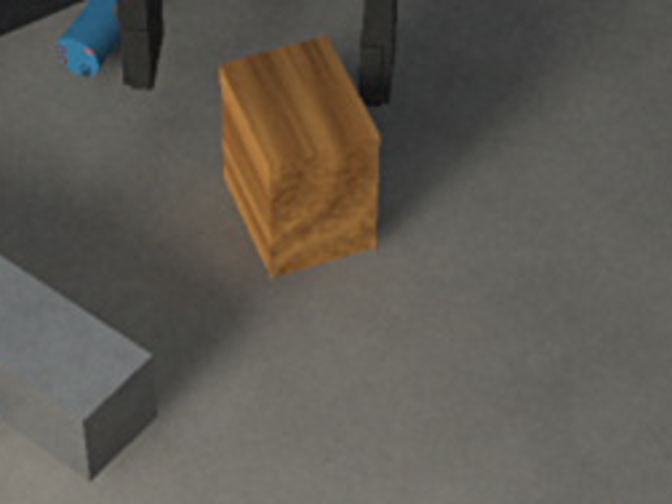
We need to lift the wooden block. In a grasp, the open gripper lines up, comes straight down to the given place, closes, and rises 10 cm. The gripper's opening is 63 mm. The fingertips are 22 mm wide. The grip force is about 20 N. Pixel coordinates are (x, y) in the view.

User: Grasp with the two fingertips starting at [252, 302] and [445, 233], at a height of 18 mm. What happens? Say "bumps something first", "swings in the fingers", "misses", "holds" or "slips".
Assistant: misses
